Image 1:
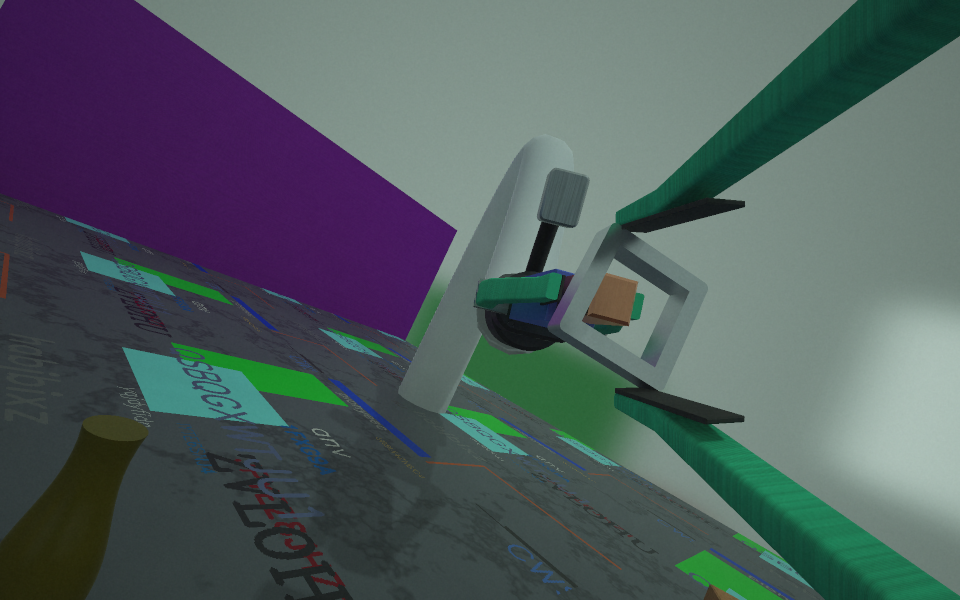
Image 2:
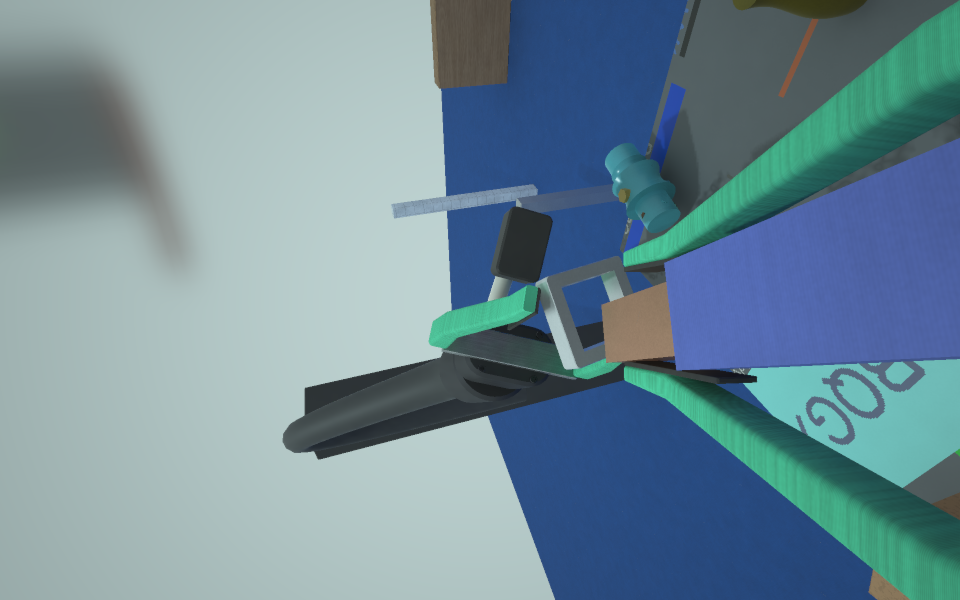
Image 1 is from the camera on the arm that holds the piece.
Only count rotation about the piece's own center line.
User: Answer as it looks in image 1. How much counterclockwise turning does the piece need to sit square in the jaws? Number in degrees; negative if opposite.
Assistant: 31

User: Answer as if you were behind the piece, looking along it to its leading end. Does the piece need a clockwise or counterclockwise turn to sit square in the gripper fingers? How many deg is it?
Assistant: 31 degrees counterclockwise

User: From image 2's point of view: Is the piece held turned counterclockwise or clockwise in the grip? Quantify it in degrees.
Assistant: 31 degrees counterclockwise
